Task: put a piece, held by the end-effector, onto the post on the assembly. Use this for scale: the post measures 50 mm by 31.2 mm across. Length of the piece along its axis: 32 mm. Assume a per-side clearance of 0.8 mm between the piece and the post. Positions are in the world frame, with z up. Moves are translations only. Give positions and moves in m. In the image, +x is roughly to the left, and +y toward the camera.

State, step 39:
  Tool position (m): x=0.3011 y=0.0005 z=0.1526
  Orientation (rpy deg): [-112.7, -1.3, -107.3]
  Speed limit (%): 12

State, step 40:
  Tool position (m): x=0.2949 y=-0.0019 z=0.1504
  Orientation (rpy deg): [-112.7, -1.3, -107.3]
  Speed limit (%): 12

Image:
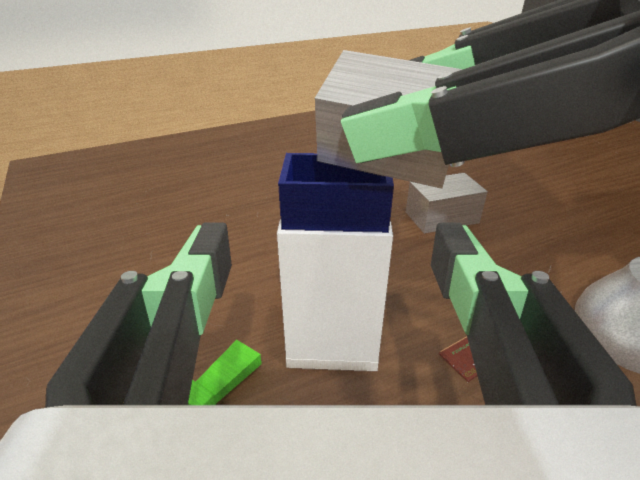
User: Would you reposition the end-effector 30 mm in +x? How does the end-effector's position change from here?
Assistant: x=0.0300 y=0.0000 z=0.0000
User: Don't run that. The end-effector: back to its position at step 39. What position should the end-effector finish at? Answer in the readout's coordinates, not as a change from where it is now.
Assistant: x=0.3011 y=0.0005 z=0.1526
